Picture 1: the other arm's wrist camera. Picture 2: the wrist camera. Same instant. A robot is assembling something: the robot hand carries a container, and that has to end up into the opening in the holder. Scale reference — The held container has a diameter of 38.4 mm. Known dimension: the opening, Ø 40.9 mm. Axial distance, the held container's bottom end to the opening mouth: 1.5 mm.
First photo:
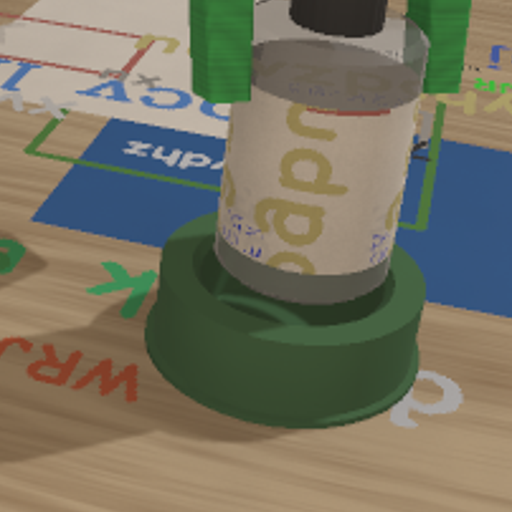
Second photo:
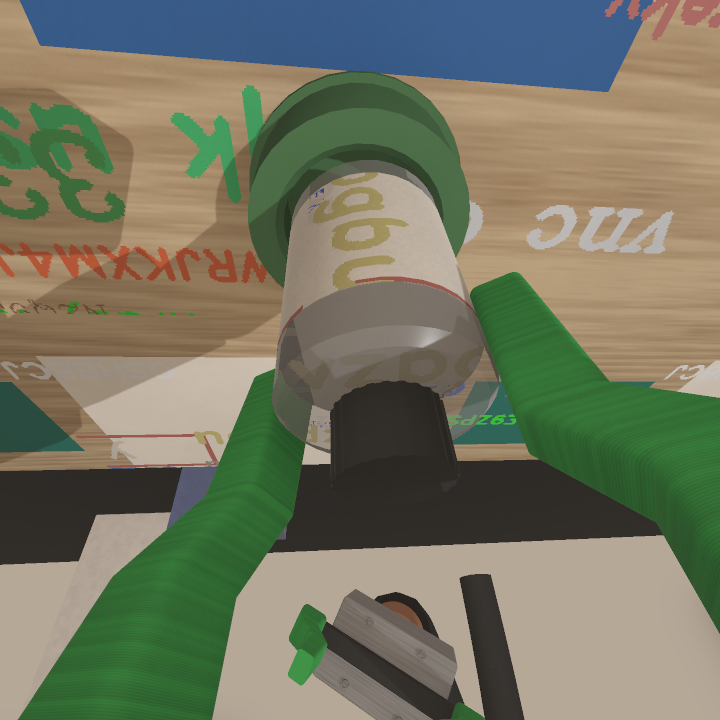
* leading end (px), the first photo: (300, 261)
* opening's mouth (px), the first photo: (294, 269)
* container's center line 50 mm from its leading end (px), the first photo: (332, 49)
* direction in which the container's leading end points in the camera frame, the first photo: [-0.07, 0.89, 0.45]
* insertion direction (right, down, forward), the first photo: [-0.07, 0.89, 0.45]
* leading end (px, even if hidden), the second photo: (364, 232)
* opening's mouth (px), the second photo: (360, 233)
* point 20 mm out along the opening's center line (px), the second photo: (365, 280)
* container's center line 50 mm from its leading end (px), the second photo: (383, 385)
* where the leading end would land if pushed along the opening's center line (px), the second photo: (364, 229)
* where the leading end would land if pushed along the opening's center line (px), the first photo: (299, 267)
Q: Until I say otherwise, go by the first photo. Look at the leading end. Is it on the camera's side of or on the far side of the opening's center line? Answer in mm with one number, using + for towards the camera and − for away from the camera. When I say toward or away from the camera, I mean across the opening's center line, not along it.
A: -1
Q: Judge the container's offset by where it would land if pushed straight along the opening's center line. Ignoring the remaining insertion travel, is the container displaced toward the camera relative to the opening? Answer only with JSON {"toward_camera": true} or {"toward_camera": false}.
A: {"toward_camera": false}
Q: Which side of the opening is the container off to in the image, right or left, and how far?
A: Right, 1 mm
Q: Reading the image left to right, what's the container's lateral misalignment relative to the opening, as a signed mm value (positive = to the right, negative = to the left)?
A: +1 mm
